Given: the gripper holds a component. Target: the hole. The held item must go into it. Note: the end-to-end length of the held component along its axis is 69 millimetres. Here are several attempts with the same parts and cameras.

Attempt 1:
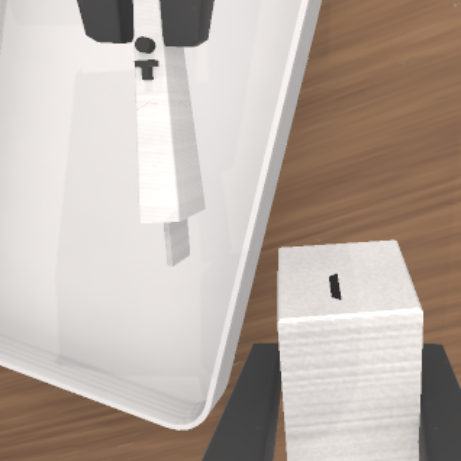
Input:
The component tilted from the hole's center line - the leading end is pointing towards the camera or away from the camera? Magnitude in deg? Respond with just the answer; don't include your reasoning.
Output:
towards, 16.2°
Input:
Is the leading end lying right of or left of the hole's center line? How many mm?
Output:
left, 29.2 mm
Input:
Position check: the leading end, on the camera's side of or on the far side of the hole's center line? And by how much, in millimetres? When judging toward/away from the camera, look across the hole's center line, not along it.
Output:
far side, 9.0 mm
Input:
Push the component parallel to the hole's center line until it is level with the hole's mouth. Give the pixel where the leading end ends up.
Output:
(180, 279)
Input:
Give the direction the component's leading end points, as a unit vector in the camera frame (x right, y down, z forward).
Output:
[0.06, 0.99, 0.09]

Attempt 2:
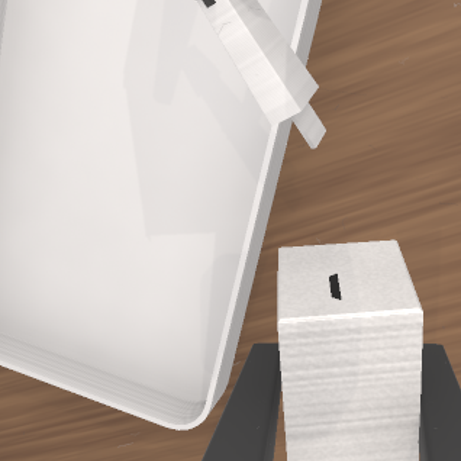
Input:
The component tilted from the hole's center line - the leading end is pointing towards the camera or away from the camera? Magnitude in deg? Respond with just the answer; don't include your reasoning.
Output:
towards, 2.4°
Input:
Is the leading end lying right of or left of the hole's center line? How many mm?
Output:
left, 2.2 mm
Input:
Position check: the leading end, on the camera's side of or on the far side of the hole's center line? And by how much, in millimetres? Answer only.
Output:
far side, 23.7 mm
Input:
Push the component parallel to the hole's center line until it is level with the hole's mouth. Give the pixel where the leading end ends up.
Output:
(321, 229)
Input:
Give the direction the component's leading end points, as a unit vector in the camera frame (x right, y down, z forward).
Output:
[0.51, 0.80, 0.30]

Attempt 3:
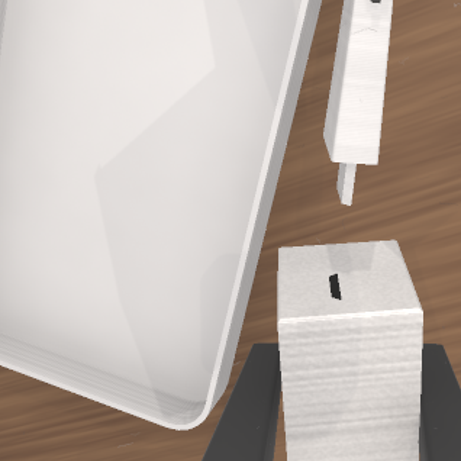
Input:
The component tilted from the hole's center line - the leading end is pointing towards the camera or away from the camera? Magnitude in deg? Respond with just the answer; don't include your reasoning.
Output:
towards, 0.9°
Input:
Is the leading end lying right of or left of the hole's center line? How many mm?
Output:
right, 2.0 mm
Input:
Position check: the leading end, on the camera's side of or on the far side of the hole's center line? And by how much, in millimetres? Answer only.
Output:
camera's side, 0.3 mm
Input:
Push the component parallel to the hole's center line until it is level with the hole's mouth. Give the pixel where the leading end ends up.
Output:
(345, 286)
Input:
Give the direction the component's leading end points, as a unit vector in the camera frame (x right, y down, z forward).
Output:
[-0.12, 0.93, 0.34]

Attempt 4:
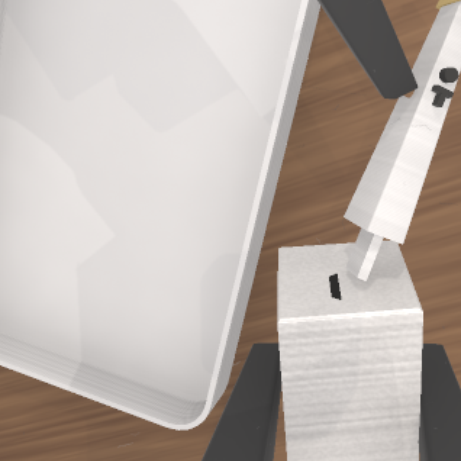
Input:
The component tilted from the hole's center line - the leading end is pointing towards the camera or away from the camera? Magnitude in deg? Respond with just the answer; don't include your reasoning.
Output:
towards, 22.7°
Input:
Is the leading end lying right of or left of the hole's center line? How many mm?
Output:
right, 3.8 mm
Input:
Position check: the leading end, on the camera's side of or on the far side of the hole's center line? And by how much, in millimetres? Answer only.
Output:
far side, 0.6 mm
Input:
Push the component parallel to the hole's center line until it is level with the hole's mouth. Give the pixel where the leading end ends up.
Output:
(354, 284)
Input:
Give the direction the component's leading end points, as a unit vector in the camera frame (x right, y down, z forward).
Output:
[-0.37, 0.93, -0.03]

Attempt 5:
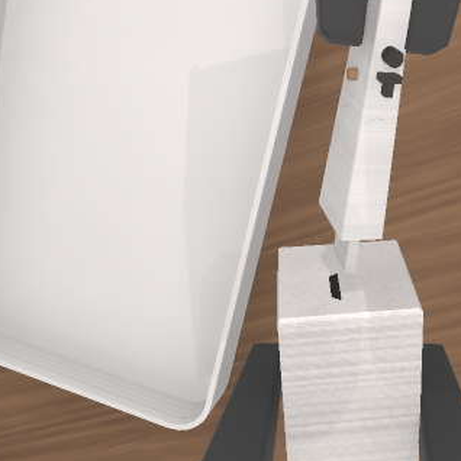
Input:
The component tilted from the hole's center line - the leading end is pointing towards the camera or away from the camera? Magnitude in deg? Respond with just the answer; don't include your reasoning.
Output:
away, 2.2°
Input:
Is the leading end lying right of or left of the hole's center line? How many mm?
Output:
right, 1.6 mm
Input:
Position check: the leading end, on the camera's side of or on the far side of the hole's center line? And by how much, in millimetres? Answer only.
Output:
camera's side, 0.4 mm
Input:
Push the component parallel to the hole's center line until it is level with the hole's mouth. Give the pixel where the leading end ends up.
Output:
(342, 287)
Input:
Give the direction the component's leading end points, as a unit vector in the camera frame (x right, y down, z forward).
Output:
[-0.15, 0.91, 0.39]

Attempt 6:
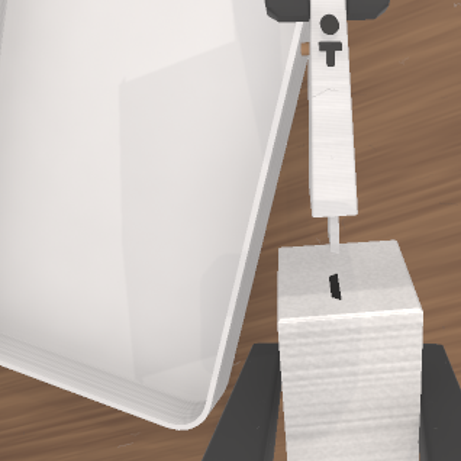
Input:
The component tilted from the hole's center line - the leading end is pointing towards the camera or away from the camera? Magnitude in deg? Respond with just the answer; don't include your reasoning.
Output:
0.0°
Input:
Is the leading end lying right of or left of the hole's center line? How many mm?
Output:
0.0 mm
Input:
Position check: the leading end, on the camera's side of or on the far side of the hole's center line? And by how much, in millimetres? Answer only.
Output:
0.0 mm
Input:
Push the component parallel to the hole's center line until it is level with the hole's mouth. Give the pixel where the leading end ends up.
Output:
(334, 286)
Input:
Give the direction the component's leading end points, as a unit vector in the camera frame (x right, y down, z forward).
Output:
[0.02, 0.93, 0.36]

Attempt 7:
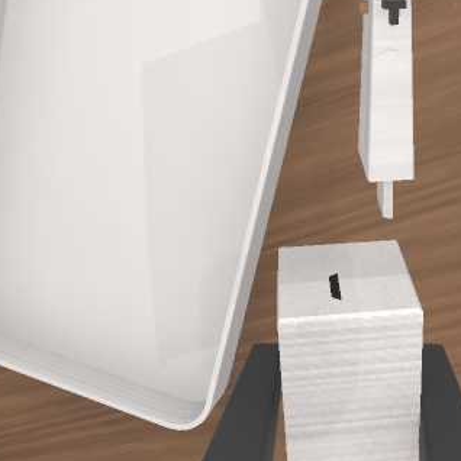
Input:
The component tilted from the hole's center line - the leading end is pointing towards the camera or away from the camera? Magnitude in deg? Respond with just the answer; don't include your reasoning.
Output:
away, 3.1°
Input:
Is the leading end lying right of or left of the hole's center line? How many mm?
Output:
right, 9.4 mm
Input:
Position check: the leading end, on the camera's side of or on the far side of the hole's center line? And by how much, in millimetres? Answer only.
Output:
far side, 0.6 mm
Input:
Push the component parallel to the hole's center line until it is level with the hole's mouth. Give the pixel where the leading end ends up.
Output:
(383, 284)
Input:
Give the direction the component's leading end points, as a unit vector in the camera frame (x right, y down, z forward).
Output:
[0.01, 0.91, 0.41]

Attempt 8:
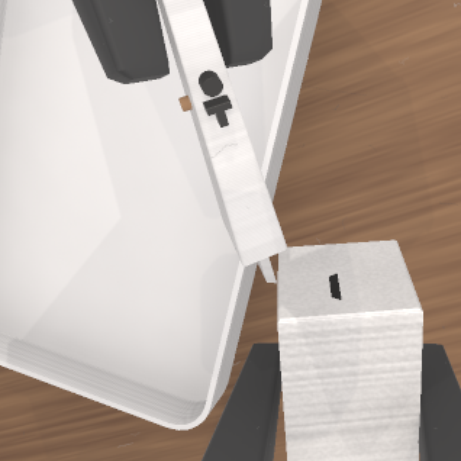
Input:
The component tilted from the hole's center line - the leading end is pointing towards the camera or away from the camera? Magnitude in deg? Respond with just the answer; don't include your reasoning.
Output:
away, 13.5°
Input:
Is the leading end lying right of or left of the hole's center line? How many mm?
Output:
left, 12.6 mm
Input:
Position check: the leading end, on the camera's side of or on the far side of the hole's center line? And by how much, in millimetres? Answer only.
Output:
camera's side, 3.2 mm
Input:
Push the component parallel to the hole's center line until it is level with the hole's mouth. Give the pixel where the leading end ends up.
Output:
(267, 300)
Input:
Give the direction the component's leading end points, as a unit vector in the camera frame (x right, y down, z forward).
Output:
[0.14, 0.80, 0.58]
